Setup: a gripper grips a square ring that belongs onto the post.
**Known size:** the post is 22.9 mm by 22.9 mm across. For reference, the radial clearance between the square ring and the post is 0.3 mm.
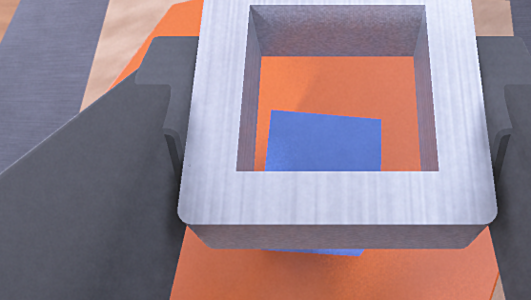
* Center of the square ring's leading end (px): (337,125)
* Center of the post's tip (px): (323,166)
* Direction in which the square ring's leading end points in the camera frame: [0.00, 0.44, 0.90]
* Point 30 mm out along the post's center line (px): (342,99)
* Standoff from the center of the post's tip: 30.1 mm
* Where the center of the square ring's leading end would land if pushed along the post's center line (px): (319,187)
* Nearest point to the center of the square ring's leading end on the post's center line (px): (342,99)
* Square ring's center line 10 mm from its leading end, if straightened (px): (346,94)
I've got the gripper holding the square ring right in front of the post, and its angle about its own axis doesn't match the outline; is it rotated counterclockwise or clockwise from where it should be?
It's rotated 2° counterclockwise from where it should be.
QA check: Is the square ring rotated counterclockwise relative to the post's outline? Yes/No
Yes
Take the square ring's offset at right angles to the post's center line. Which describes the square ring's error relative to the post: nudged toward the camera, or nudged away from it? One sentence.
It's nudged toward the camera.
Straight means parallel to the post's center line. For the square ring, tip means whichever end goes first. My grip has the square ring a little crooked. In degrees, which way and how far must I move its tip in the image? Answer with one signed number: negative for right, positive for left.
6°
